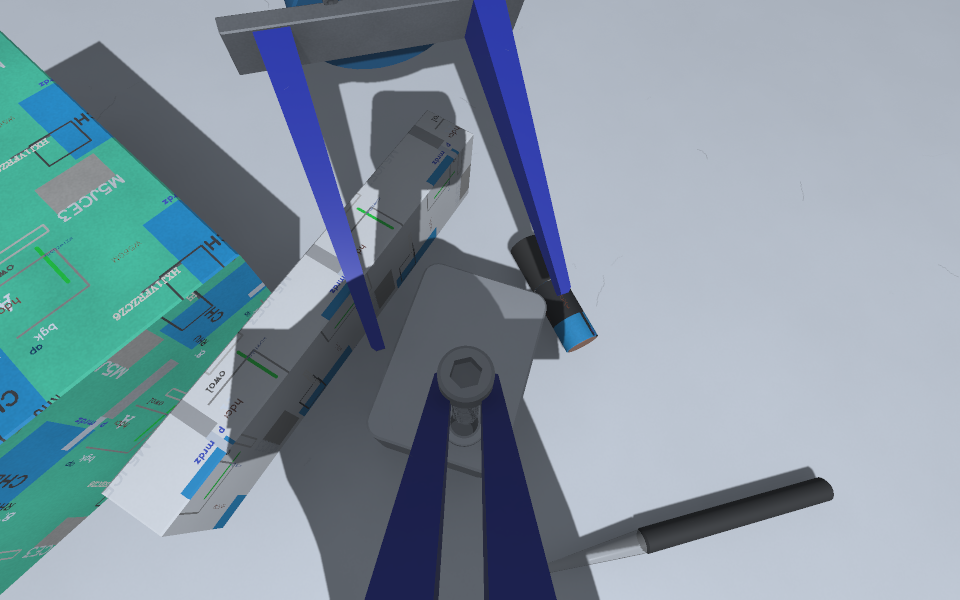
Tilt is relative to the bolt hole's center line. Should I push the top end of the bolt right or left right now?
Right
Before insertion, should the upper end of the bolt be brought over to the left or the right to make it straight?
right
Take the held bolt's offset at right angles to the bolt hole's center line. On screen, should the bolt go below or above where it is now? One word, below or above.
below
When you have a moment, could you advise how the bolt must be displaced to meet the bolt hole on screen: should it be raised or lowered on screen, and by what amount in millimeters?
Lowered, 1 mm
